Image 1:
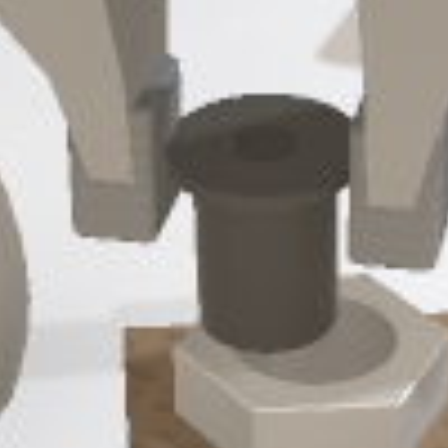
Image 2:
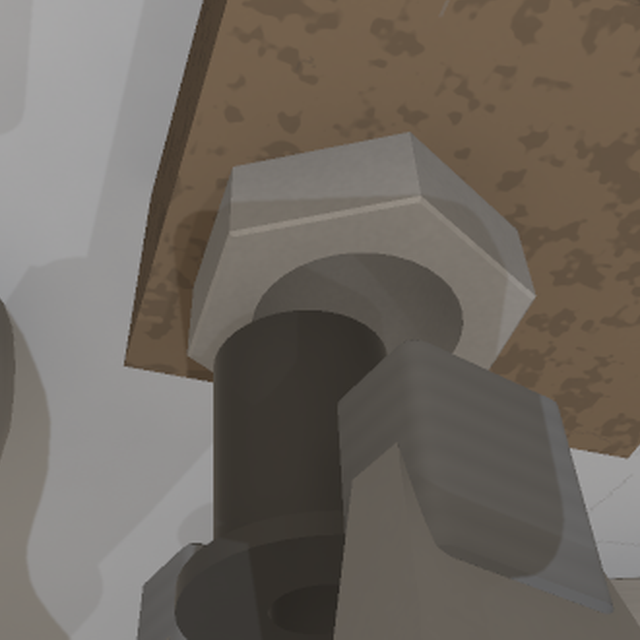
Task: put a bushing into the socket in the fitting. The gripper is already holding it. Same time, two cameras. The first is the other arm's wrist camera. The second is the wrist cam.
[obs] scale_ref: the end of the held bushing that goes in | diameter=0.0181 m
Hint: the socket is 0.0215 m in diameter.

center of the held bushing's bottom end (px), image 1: (268, 311)
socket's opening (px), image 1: (314, 338)
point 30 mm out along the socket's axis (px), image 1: (316, 128)
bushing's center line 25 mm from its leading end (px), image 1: (264, 144)
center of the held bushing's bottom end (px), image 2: (300, 368)
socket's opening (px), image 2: (357, 329)
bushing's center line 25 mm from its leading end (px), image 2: (321, 608)
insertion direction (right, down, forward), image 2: [0.00, -0.62, 0.78]
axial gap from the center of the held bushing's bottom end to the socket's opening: 1.6 mm
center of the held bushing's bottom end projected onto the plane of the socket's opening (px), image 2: (300, 356)
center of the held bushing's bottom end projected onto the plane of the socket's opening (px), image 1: (268, 322)
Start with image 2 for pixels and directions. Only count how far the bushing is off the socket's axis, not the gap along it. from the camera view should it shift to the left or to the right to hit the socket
to the right
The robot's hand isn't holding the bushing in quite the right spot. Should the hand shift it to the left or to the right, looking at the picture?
It should shift it to the right.
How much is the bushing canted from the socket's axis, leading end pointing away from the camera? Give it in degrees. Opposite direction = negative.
-2
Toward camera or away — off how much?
3.7 mm away from the camera.
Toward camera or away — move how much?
3.7 mm toward the camera.
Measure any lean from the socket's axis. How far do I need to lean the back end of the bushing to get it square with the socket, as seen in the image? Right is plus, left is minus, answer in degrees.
-3°
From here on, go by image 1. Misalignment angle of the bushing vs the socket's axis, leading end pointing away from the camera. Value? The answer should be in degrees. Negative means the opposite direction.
4
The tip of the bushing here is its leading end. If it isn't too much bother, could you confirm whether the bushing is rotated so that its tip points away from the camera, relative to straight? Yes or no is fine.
Yes
